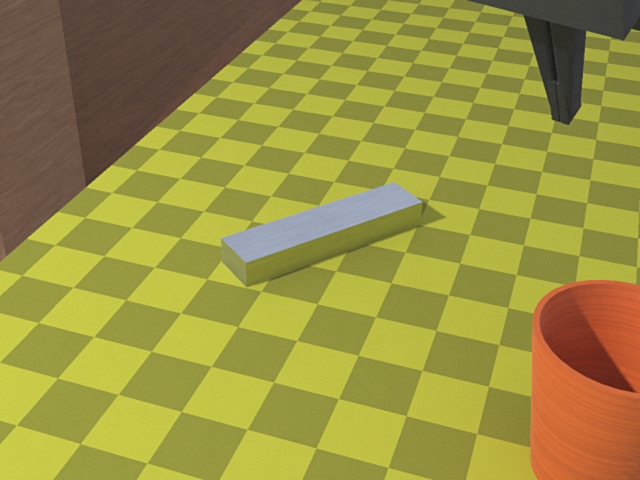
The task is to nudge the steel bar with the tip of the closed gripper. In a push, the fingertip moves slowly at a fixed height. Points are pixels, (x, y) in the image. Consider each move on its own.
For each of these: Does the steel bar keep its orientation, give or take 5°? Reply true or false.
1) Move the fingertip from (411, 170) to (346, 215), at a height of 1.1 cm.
false
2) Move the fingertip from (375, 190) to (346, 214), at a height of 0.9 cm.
false
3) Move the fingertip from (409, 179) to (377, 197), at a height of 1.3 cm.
true
